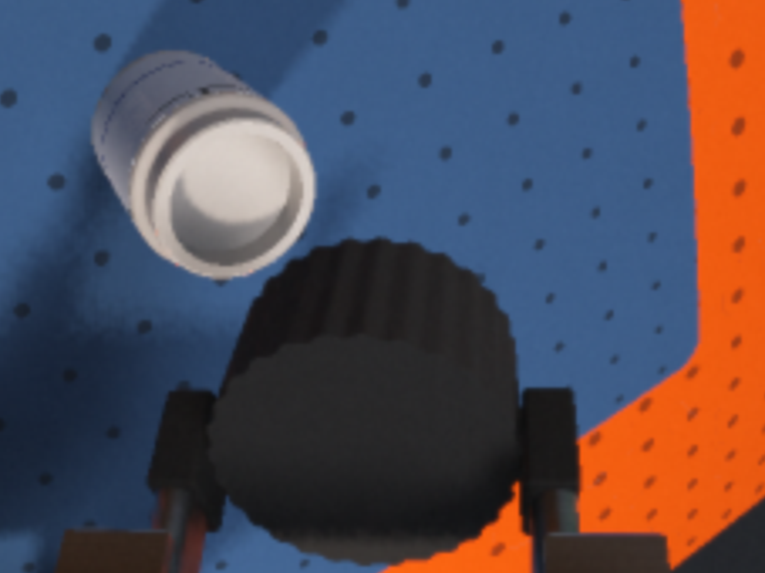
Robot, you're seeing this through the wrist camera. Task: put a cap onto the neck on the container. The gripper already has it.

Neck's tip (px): (237, 201)
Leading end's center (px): (378, 358)
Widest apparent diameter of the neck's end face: 167 px
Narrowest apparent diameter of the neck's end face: 142 px
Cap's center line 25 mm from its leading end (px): (363, 458)
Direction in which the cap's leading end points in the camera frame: [0.00, -0.68, 0.73]
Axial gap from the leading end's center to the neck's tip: 73.8 mm
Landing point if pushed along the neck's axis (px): (237, 203)
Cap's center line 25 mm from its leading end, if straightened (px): (454, 441)
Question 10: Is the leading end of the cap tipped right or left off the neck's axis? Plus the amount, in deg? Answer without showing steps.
Right, 33 degrees
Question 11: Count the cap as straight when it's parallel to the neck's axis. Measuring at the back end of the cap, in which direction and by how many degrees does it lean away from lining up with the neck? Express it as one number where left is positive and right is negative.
+33°
